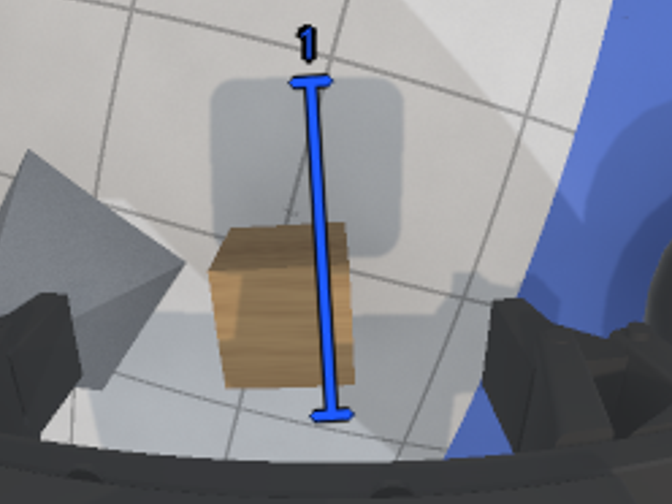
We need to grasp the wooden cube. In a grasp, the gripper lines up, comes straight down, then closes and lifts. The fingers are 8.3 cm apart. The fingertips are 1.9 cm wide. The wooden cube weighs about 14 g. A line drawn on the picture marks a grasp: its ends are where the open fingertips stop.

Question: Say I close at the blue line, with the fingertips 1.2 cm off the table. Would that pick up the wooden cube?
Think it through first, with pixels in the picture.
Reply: Open fingertips: (310, 81) and (331, 415)
Way in: clear.
The fingers overlap it by 1.6 cm from their tips.
Width at the pads: 2.7 cm
Once gripped, the pads press on it head-on.
Weight: about 14 g
Center of mass: (288, 302), 0.9 cm horizontally from the middle of where it's gripped
The pads can hold that.
Answer: Yes.
